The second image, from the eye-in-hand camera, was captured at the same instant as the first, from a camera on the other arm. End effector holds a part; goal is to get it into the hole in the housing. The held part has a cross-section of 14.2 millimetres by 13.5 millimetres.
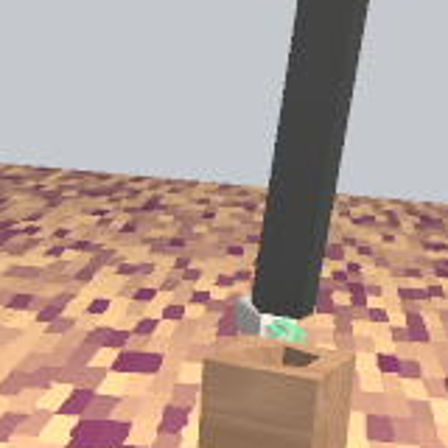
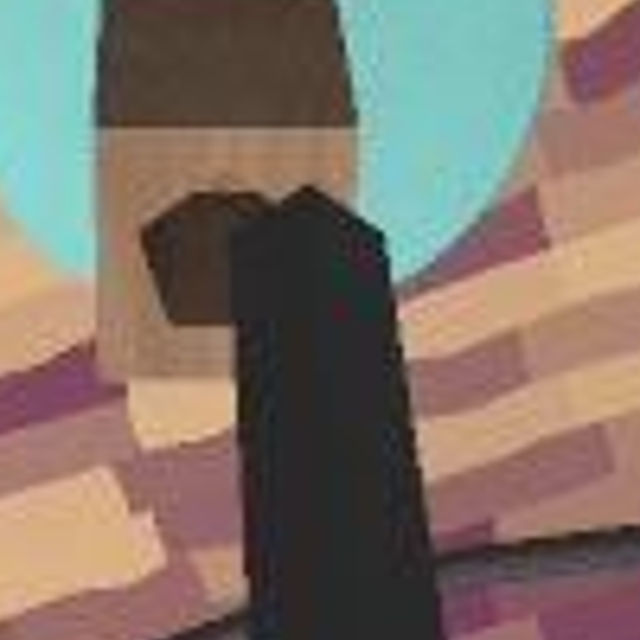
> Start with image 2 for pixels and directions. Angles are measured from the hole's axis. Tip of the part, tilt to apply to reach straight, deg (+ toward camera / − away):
-5°

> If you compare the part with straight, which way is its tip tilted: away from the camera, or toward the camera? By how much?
Toward the camera, 5 degrees

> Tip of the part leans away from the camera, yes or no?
No

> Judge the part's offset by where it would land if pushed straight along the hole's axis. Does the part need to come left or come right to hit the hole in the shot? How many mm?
Left, 7.5 mm

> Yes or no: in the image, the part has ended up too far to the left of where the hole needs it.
No

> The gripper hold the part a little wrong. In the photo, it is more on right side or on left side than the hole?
Right side

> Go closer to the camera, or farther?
Farther.

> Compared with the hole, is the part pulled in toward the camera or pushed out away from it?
Pulled in
